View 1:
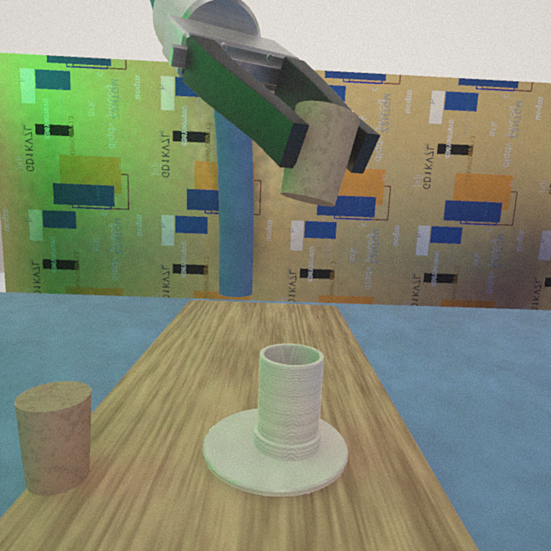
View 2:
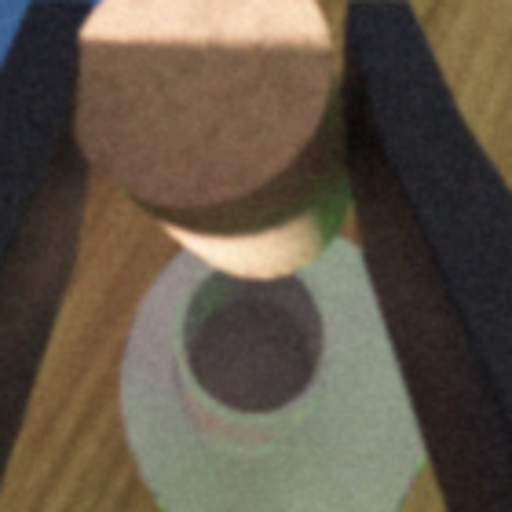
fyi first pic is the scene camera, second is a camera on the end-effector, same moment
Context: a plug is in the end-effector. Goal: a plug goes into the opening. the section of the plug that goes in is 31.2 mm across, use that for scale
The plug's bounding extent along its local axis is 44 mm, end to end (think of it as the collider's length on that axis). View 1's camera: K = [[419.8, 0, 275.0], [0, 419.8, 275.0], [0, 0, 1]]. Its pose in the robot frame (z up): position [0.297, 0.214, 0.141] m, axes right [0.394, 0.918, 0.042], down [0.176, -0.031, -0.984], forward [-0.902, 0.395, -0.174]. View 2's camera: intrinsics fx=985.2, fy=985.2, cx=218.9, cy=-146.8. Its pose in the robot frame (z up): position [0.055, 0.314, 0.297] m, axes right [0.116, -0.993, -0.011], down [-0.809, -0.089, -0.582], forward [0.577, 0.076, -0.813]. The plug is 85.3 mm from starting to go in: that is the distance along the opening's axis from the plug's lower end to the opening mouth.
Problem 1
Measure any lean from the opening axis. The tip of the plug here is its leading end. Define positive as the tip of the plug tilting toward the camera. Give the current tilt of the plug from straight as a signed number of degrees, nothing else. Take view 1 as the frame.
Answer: 6
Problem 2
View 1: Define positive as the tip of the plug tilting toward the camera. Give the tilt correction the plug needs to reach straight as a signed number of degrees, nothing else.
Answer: -6
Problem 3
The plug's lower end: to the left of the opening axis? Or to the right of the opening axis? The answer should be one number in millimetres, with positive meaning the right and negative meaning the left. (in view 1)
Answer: 3.9
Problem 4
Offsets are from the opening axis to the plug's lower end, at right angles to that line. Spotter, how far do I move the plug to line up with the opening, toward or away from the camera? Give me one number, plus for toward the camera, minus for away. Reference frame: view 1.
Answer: -6.0 mm
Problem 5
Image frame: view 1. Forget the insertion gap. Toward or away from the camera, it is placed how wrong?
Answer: Too much toward the camera
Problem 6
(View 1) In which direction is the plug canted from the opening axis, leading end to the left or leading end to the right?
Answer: Left
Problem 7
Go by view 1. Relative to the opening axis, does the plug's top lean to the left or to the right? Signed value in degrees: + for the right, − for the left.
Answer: 10
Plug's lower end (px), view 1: (307, 199)
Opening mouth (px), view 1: (291, 354)
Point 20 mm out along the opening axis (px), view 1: (293, 319)
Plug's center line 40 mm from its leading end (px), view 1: (325, 121)
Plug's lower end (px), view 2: (262, 181)
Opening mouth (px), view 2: (253, 333)
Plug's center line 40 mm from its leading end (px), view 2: (203, 80)
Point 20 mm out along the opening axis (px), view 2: (254, 315)
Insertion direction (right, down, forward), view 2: [0.01, 0.58, 0.81]
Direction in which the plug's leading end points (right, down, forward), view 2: [0.22, 0.58, 0.79]
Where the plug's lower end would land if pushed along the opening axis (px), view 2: (252, 298)
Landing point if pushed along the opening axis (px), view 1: (298, 358)
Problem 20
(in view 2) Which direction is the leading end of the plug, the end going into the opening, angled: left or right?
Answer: right
